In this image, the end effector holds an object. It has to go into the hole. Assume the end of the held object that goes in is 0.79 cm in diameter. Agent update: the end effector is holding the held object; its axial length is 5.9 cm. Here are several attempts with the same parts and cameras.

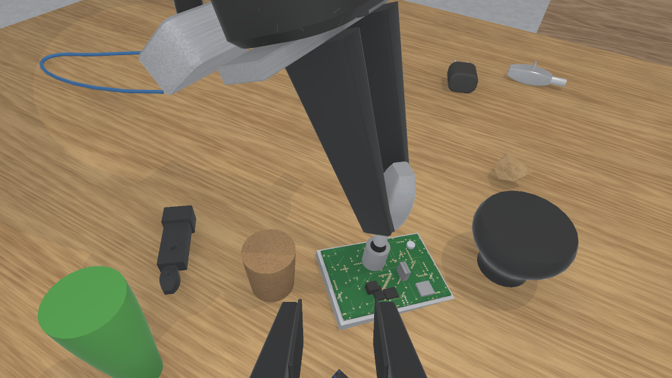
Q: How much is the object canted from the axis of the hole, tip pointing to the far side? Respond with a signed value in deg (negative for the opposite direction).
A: 0
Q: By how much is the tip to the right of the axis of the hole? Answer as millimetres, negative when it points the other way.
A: 0.0

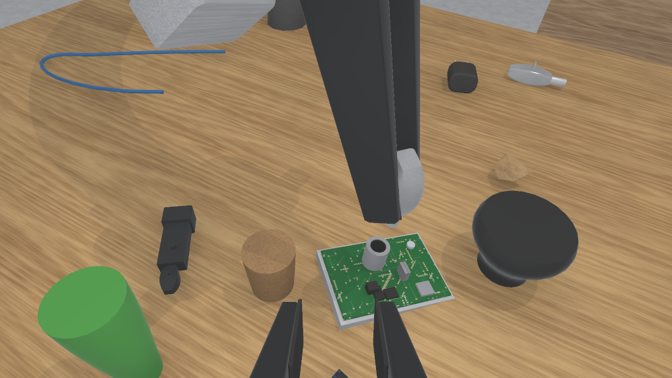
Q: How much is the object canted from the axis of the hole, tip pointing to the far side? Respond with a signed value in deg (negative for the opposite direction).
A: +16
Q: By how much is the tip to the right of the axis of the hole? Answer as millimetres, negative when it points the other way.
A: +2.7
